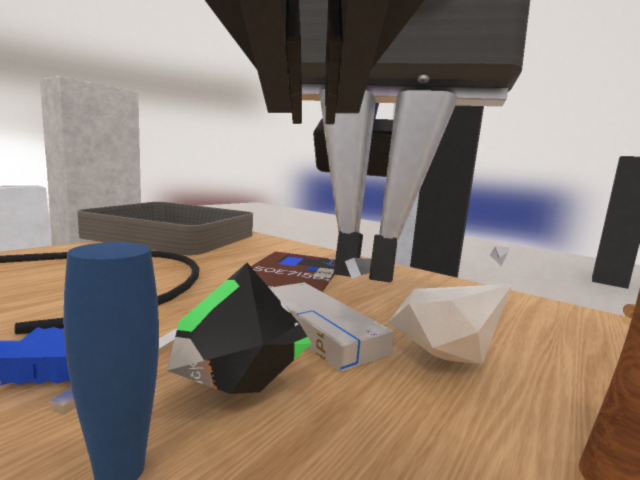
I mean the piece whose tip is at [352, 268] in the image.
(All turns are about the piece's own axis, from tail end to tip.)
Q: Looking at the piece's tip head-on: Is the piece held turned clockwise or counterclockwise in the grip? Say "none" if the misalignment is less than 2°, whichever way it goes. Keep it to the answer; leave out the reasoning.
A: counterclockwise
